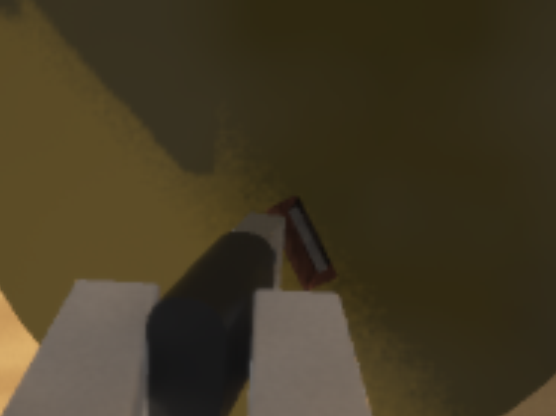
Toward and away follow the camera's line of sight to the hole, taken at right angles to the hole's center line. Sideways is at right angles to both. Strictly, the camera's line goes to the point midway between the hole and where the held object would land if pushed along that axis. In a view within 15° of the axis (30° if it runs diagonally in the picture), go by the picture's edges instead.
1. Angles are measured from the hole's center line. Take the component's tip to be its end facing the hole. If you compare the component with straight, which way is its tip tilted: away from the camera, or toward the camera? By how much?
Toward the camera, 3 degrees

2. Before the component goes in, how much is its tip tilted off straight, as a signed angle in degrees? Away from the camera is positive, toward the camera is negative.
-3°

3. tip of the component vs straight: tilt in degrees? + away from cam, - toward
-3°

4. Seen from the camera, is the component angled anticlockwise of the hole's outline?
No

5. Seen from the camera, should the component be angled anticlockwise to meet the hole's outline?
Yes

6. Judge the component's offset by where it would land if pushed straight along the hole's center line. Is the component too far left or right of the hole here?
left

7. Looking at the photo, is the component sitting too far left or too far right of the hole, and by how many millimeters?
Too far left, 2.9 mm
